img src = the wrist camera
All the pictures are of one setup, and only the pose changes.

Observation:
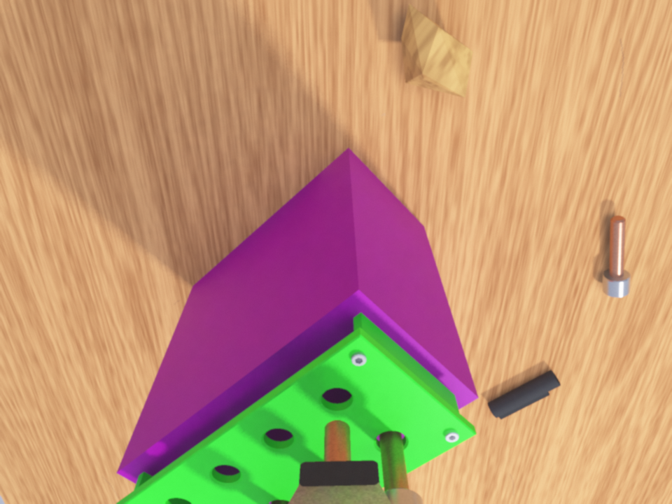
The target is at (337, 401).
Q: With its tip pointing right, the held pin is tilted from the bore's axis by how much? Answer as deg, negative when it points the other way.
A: 0
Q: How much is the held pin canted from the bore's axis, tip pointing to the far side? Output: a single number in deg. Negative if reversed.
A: 0
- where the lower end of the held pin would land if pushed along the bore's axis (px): (337, 401)
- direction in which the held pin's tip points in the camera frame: [0.00, -0.51, 0.86]

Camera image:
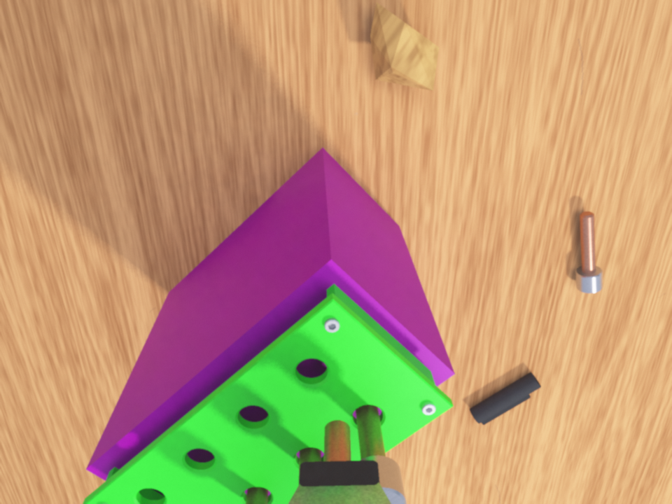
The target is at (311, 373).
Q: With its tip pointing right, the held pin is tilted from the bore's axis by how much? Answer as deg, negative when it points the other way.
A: +2
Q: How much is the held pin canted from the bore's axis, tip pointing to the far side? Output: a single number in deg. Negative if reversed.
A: -4
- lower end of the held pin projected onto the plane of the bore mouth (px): (335, 396)
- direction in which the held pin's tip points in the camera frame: [0.00, -0.51, 0.86]

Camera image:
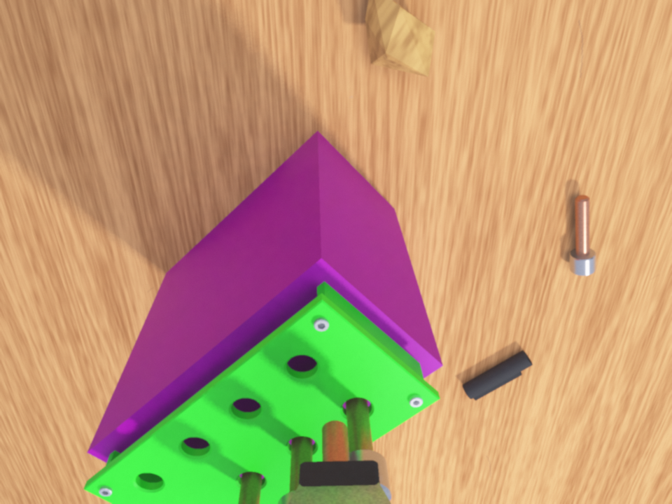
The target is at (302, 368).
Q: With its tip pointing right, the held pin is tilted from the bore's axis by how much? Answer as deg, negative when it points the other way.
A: 0
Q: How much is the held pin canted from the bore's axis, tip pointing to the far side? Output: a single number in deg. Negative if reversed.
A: 0
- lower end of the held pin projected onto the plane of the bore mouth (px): (332, 383)
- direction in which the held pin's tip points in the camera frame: [-0.04, -0.51, 0.86]

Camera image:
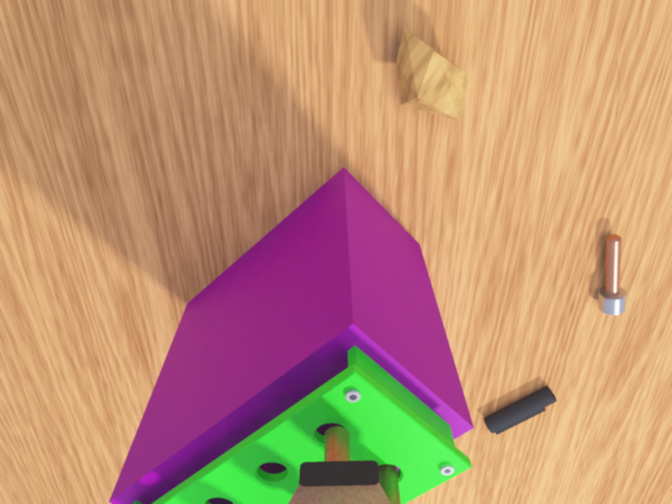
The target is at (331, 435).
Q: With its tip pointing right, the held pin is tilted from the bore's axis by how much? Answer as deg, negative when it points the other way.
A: 0
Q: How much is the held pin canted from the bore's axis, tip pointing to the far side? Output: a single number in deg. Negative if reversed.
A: +4
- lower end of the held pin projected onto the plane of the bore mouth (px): (337, 424)
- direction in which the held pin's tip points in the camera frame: [0.00, -0.45, 0.89]

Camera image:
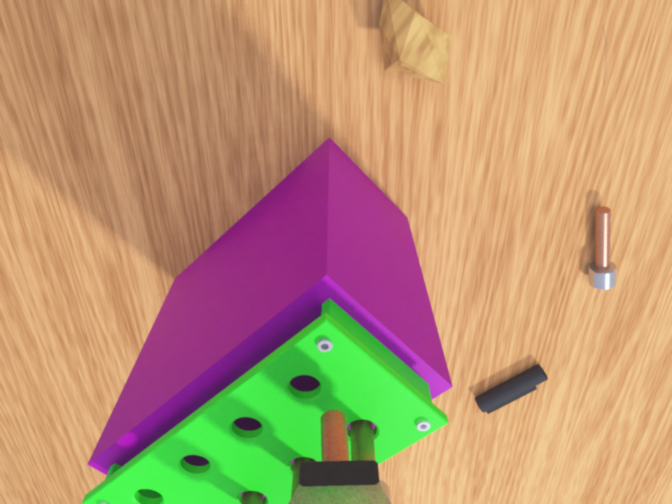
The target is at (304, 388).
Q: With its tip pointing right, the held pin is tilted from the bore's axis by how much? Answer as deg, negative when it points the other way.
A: -3
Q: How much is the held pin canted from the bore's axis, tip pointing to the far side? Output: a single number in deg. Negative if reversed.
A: -6
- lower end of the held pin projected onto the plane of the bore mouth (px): (333, 390)
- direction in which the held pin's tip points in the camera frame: [-0.05, -0.60, 0.80]

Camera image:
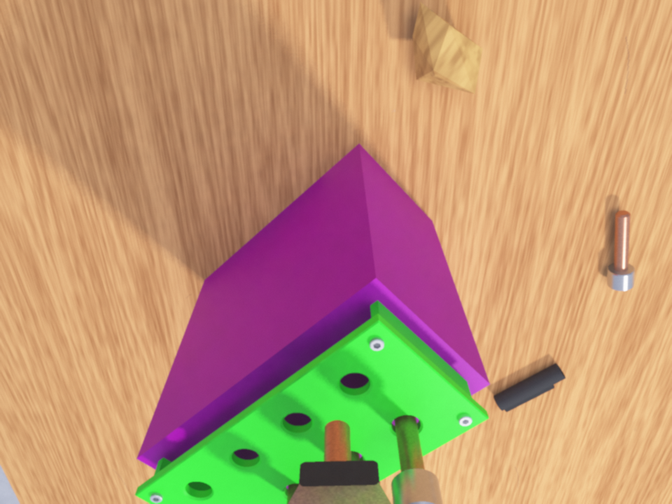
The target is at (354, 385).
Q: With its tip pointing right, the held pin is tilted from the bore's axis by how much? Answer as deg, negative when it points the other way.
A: 0
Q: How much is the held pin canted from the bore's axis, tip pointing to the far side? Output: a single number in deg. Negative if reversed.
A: 0
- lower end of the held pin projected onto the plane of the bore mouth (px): (336, 385)
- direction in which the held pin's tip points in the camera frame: [0.00, -0.51, 0.86]

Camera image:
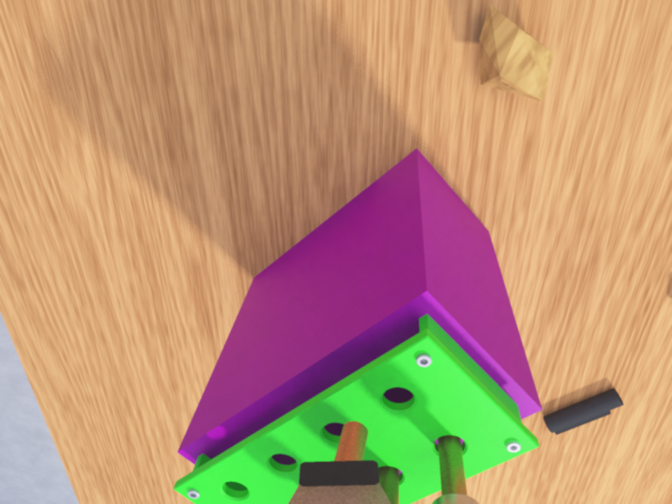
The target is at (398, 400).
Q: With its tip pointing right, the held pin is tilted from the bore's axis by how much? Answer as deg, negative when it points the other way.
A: +7
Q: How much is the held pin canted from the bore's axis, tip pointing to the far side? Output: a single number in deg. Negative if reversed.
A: 0
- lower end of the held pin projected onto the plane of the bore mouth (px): (359, 398)
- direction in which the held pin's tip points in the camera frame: [0.22, -0.50, 0.84]

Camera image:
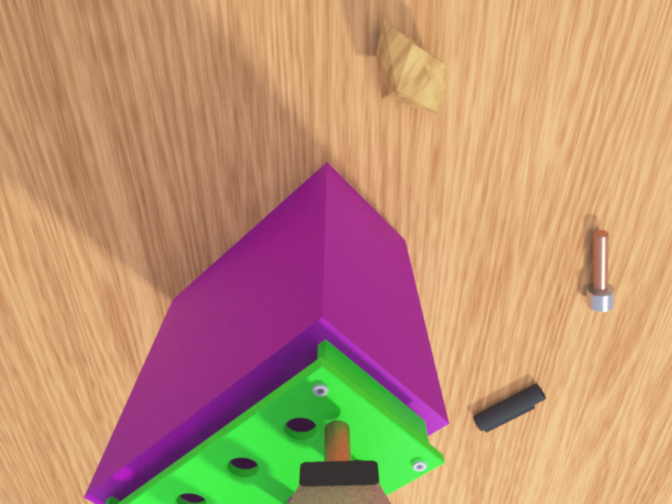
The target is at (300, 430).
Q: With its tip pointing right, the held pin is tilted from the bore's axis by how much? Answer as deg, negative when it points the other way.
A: 0
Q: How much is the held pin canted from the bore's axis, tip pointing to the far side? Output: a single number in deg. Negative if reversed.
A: 0
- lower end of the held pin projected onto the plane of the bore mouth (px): (337, 419)
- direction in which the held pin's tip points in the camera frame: [0.00, -0.51, 0.86]
